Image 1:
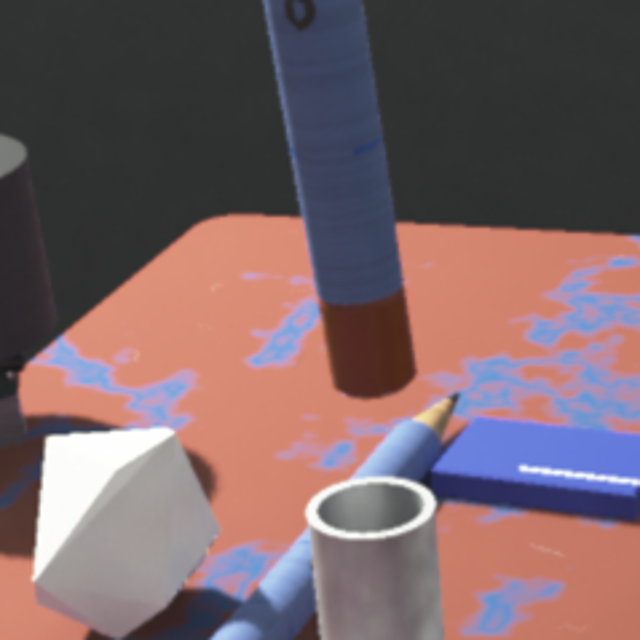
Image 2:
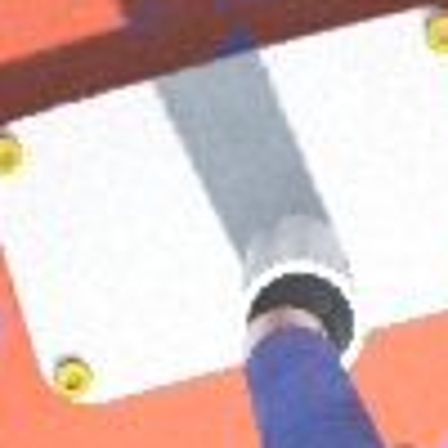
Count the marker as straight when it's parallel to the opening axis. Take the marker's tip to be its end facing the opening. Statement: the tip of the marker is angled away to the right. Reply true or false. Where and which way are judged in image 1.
true
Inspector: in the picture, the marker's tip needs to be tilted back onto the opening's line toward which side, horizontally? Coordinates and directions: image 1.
Left
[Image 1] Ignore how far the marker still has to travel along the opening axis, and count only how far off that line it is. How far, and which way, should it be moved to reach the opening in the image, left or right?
2 mm left
